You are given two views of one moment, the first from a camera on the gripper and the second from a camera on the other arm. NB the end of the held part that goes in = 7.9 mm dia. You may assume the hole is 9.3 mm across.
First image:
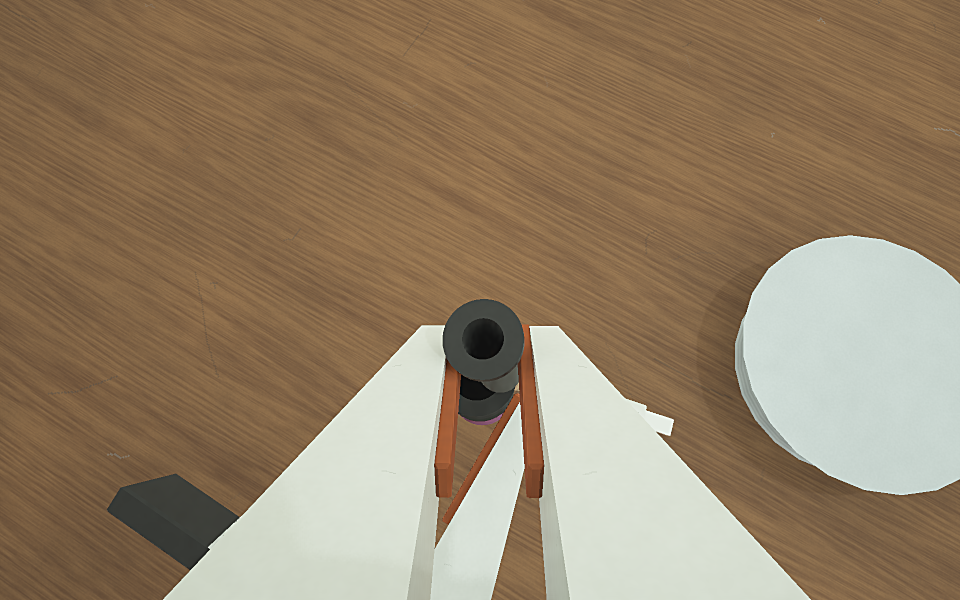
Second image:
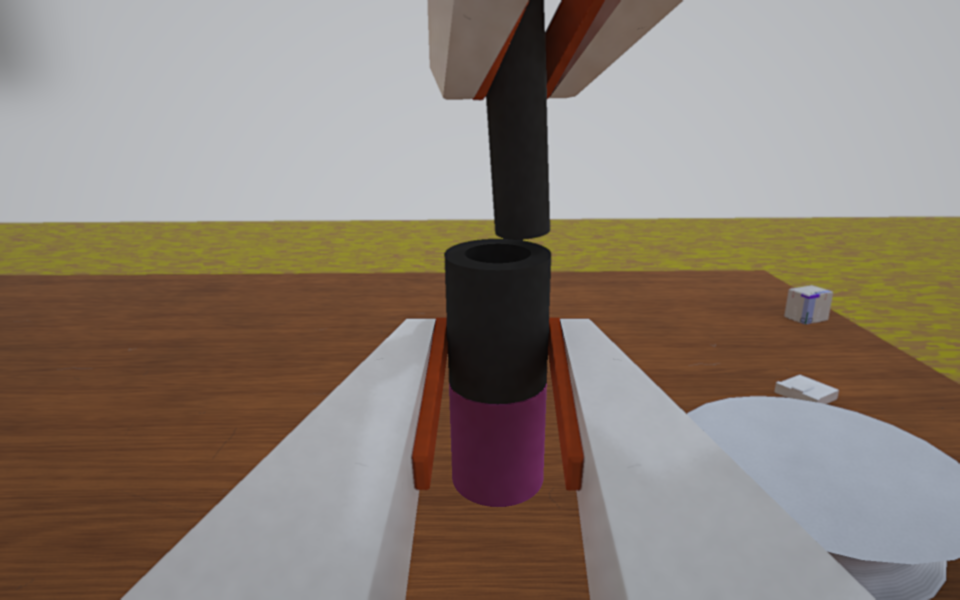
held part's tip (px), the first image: (500, 370)
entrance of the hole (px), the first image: (476, 375)
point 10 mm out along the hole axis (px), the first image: (474, 367)
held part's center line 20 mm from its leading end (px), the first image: (490, 353)
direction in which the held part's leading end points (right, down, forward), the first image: [0.09, 0.24, 0.97]
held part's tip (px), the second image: (522, 231)
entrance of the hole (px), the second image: (497, 253)
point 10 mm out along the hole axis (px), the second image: (497, 180)
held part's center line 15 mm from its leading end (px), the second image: (517, 121)
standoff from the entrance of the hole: 2.4 mm
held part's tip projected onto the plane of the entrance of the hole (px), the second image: (522, 247)
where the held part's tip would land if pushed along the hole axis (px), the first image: (500, 372)
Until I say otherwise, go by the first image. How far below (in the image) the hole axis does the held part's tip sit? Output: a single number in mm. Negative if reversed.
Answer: -0.5
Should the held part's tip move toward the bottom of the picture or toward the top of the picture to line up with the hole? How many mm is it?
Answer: 0.5 mm down
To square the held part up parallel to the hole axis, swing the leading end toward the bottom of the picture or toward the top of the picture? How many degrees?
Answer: 0 degrees
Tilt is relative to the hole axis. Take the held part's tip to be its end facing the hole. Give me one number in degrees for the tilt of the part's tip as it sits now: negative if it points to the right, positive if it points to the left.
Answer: -4°
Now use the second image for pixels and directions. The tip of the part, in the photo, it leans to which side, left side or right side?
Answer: right
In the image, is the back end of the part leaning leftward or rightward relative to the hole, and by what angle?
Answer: Leftward, 4°
